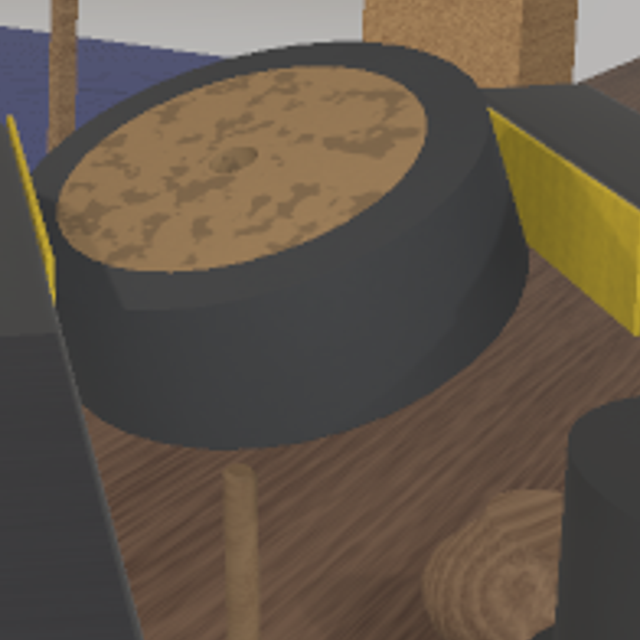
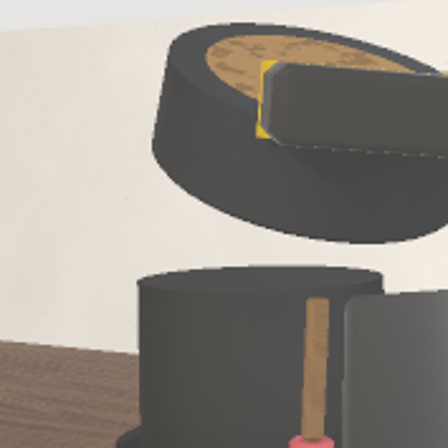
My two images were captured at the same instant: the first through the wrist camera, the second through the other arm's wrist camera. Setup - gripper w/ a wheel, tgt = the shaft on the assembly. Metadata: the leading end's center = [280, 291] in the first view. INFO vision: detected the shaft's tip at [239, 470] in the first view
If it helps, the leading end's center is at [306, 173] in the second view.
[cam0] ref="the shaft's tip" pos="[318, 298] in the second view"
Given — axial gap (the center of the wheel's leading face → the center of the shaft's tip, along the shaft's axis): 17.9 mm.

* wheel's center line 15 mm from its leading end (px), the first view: [234, 163]
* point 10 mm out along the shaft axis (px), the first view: [237, 377]
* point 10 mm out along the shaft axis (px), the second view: [321, 231]
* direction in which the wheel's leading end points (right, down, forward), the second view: [-0.22, 0.91, 0.36]
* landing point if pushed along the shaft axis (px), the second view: [301, 292]
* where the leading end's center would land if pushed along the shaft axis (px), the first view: [283, 457]
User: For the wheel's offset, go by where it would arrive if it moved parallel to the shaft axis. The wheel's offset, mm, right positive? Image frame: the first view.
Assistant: 4.2 mm
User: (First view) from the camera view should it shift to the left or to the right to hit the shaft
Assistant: to the left
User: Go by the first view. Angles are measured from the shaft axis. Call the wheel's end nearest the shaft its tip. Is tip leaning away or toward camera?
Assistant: away
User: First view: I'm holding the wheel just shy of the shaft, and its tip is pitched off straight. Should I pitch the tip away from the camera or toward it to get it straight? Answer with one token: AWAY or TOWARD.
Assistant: TOWARD
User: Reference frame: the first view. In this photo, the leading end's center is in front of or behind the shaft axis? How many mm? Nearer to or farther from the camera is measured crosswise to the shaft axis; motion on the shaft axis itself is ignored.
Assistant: behind, 3.0 mm
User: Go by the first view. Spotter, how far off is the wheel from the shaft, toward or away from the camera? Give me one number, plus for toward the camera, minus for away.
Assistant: -3.0 mm
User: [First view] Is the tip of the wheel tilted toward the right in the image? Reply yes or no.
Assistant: yes
